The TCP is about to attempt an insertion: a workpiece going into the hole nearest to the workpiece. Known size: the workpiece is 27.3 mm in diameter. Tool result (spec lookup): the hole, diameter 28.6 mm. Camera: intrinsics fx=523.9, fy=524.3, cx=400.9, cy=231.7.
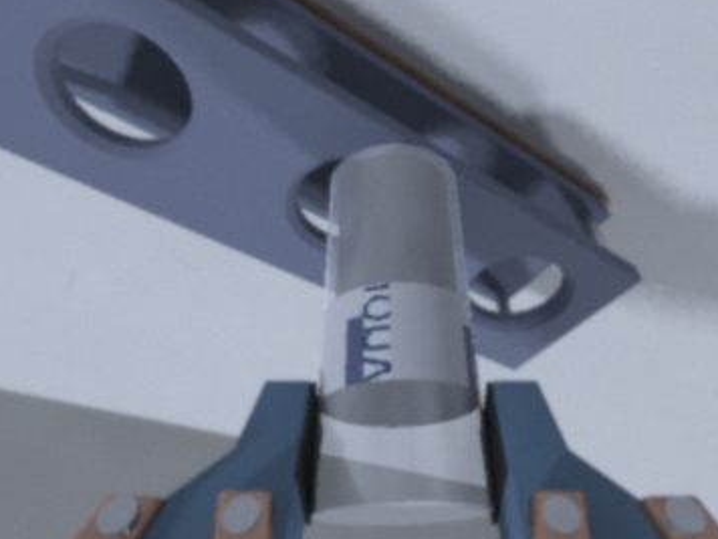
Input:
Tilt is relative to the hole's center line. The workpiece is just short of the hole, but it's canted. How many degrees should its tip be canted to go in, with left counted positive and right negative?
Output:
-2°

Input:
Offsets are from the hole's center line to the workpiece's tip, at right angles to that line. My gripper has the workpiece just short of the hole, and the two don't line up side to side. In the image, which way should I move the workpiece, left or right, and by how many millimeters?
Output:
Left, 9.6 mm

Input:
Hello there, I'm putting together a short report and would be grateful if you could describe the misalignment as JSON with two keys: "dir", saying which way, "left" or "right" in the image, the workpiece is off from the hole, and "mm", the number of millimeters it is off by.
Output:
{"dir": "right", "mm": 9.6}

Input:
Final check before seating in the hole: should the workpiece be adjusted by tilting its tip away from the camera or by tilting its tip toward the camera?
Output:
It should be adjusted by tilting its tip 14° away from the camera.

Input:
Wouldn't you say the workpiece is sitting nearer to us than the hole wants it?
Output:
Yes

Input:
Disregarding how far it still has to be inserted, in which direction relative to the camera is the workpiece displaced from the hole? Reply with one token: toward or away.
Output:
toward
